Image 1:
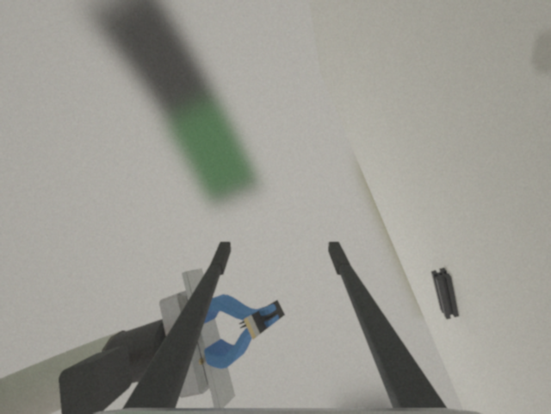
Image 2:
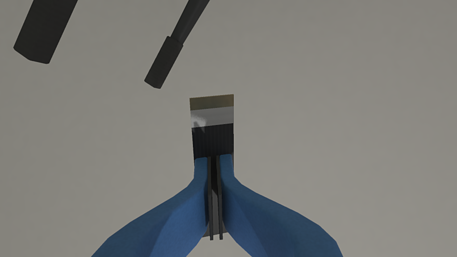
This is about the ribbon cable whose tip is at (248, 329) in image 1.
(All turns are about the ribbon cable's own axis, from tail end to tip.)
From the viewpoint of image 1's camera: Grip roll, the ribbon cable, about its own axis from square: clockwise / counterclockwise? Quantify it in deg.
Counterclockwise, 10°
